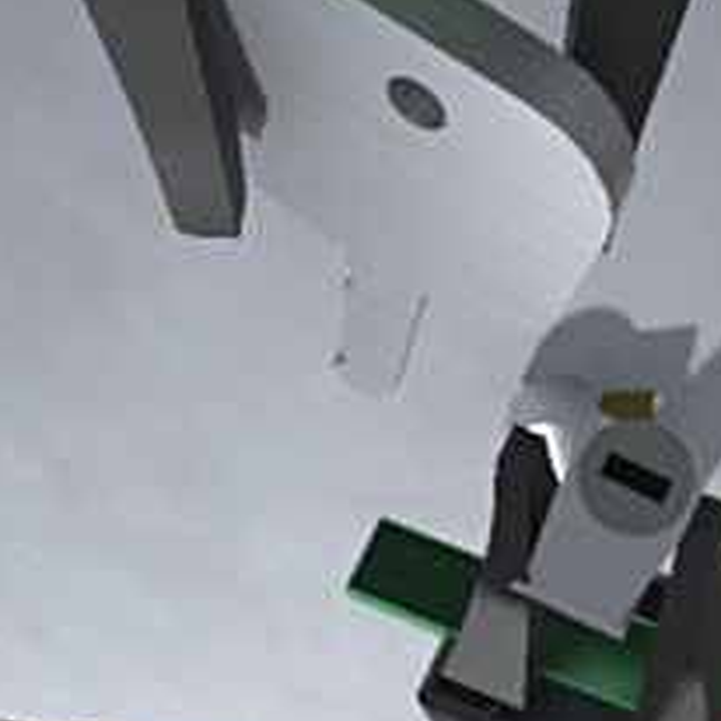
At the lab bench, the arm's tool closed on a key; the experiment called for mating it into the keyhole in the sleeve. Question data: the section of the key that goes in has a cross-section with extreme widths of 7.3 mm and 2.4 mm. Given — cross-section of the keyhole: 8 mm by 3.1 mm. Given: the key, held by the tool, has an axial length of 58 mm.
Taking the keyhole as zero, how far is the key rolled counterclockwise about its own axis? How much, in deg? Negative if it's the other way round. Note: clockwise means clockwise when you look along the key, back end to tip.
0
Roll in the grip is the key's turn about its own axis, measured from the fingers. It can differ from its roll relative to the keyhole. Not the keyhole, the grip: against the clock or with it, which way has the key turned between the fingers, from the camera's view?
with
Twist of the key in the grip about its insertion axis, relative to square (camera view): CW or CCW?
CW
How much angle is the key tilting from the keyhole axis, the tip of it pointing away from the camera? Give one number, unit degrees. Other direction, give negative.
7
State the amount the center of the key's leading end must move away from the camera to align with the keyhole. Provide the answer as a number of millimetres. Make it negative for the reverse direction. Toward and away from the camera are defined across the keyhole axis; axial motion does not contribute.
-3.2
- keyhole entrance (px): [636, 477]
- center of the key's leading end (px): [363, 380]
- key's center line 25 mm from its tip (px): [384, 281]
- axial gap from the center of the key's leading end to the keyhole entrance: 2.7 mm
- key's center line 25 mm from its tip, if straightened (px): [351, 234]
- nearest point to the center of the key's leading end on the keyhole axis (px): [641, 468]
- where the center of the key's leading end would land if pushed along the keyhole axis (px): [364, 392]
